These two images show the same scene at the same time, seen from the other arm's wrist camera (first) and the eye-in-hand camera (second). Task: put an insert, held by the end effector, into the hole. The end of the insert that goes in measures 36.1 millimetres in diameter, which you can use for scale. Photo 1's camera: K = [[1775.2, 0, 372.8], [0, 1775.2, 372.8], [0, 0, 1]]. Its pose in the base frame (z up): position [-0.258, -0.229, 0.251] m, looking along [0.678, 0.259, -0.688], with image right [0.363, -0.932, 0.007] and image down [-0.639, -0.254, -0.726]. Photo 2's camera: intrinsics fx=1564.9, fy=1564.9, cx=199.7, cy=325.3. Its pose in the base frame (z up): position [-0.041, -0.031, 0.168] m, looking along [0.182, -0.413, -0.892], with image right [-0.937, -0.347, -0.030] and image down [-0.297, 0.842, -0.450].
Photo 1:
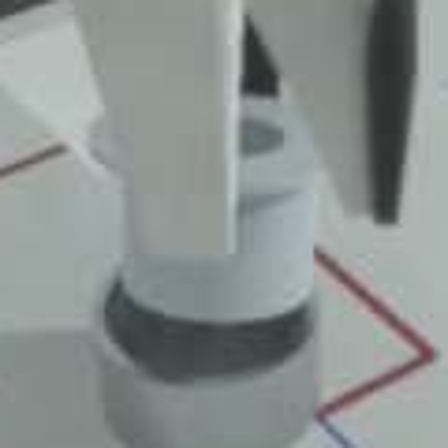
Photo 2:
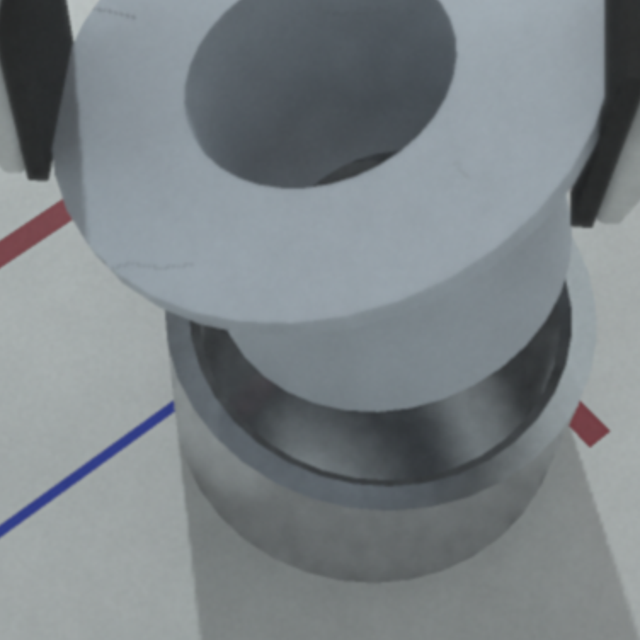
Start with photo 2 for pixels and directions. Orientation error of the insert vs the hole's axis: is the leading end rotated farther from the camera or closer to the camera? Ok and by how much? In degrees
0 degrees
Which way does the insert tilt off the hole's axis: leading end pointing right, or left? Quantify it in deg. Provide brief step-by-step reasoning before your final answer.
Leading end at [388, 248]
20 mm back along its center line: [342, 133]
If it were straight, that would be at [405, 137]
The difference has a component of 63.5 px left
At about 11.25 px/mm, that's 63.5 / 11.25 = 5.6 mm
Its top leans asin(5.6 / 20) = 16° that way, so its leading end points right
So: right, 16 degrees
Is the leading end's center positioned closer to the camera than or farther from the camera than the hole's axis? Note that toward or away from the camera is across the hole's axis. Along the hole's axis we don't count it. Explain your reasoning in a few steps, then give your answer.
Photo 2: leading end at [388, 248], hole at [379, 307]
Photo 1: leading end at [217, 280], hole at [205, 307]
Let g be the gap along the axis, d the offset away from photo 2's camera, and s the offset to the right in photo 2
s ≈ 0.0 mm
In photo 2 it looks 5.9 mm out along the axis: 0.47 g + 0.88 d = 5.9
In photo 1 it looks 4.9 mm out along the axis: 0.75 g - 0.21 d - 0.62 s = 4.9
Solving: g = 7.3 mm, d = 2.8 mm
So: farther
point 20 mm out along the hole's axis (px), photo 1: [199, 226]
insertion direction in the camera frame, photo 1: [-0.01, 0.73, 0.69]
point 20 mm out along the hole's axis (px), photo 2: [394, 207]
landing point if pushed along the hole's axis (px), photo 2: [383, 283]
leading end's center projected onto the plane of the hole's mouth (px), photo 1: [219, 309]
